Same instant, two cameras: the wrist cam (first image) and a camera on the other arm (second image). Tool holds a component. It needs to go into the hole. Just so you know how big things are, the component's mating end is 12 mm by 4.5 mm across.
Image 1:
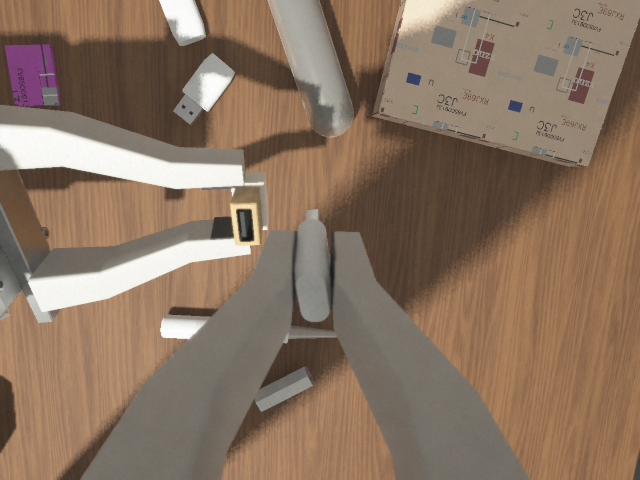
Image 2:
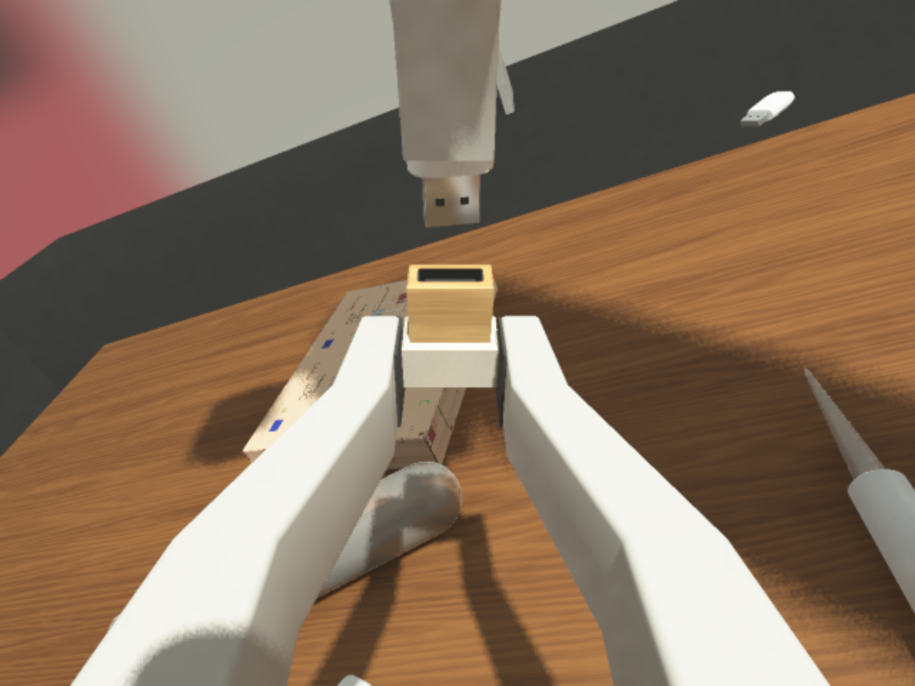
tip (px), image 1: [314, 225]
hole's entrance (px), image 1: [245, 225]
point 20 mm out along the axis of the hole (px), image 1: [237, 258]
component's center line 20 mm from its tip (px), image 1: [313, 257]
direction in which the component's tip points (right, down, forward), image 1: [0.01, -0.51, 0.86]
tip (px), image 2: [451, 221]
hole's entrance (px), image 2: [450, 274]
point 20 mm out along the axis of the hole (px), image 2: [450, 172]
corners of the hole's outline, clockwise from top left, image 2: [417, 268], [483, 268], [484, 281], [416, 281]
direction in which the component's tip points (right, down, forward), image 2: [0.01, 0.77, 0.64]
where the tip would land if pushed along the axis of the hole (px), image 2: [451, 222]
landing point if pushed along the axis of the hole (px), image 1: [314, 224]

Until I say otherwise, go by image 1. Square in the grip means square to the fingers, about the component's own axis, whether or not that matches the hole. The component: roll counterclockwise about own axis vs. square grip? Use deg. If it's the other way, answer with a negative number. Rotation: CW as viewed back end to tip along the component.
+9

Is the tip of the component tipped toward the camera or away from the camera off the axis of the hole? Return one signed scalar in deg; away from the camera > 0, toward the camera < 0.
0

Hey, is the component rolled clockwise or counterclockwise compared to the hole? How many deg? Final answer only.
7° counterclockwise

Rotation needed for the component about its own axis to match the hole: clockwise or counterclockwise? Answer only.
clockwise

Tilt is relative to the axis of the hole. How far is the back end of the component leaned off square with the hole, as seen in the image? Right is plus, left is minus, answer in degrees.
-3°

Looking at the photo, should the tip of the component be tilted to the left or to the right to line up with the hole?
To the left.

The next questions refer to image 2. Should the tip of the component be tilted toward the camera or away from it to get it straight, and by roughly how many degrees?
Toward the camera, 3°

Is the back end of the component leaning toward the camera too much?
Yes
